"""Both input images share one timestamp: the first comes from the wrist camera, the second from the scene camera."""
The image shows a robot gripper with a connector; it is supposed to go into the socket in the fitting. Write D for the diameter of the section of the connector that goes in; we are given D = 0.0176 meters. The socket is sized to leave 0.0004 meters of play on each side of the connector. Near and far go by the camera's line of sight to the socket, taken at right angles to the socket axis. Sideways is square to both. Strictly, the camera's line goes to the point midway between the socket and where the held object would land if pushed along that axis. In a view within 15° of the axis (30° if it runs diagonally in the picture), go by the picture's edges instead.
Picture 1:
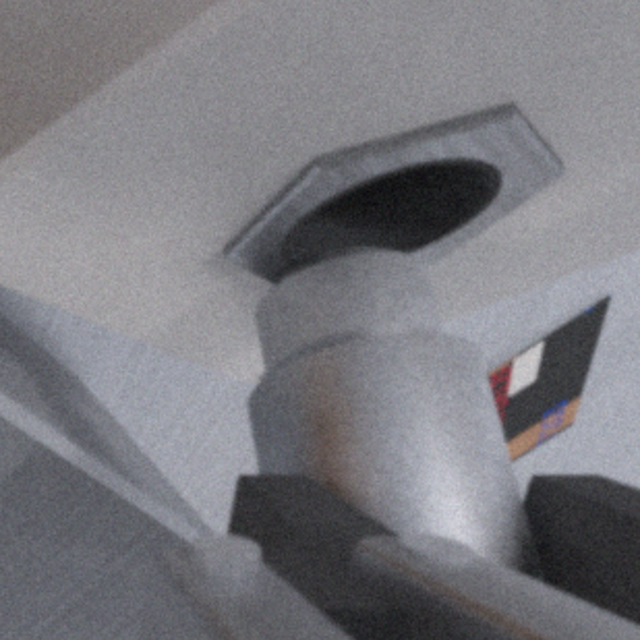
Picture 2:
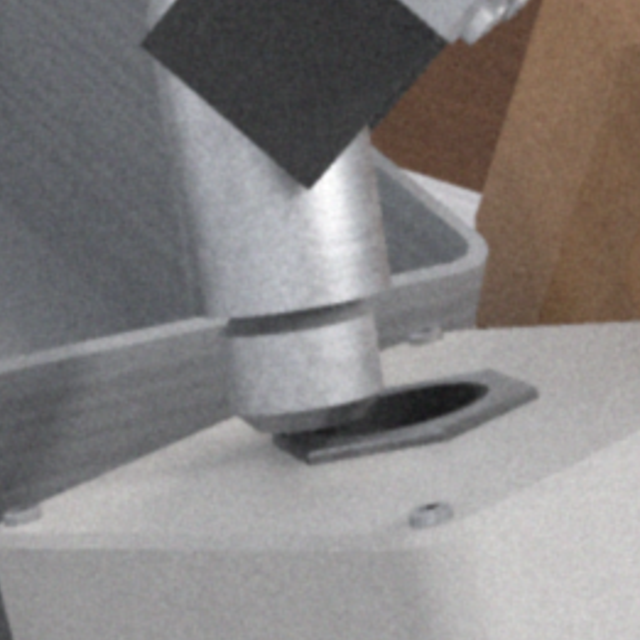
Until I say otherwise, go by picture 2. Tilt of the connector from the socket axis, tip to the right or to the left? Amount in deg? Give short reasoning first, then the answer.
Tip at (310, 422)
20 mm back along its center line: (284, 246)
If it were straight, that would be at (269, 250)
The difference has a component of 15.2 px to the right
At about 8.93 px/mm, that's 15.2 / 8.93 = 1.7 mm
Its tail end leans asin(1.7 / 20) = 5° that way, so its tip points to the left
So: Left, 5°

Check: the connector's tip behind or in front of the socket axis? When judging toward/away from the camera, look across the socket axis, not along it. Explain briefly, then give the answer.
Picture 2: tip at (310, 422), socket at (402, 409)
Picture 1: tip at (334, 279), socket at (385, 220)
Let g be the gap along the axis, d the offset away from picture 2's camera, and s the offset to the right in picture 2
s ≈ -10.3 mm
In picture 2 it looks 1.0 mm out along the axis: 0.98 g + 0.2 d = 1.0
In picture 1 it looks -6.2 mm across the axis (right is positive): -0.88 d + 0.48 s = -6.2
Solving: g = 0.7 mm, d = 1.4 mm
So: Behind

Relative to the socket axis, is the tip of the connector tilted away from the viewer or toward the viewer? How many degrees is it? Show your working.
Tip at (310, 422)
20 mm back along its center line: (284, 246)
If it were straight, that would be at (269, 250)
The difference has a component of 1.6 px away from the viewer
At about 1.36 px/mm, that's 1.6 / 1.36 = 1.2 mm
Its tail end leans asin(1.2 / 20) = 3° that way, so its tip points toward the viewer
So: Toward, 3°
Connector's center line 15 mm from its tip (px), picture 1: (359, 393)
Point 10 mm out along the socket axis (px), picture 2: (381, 323)
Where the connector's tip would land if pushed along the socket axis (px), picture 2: (312, 428)
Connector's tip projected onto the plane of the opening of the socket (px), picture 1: (332, 273)

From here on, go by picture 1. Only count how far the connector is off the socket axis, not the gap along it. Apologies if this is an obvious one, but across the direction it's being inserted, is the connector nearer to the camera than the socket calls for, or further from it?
further

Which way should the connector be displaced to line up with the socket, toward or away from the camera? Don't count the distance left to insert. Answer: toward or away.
toward
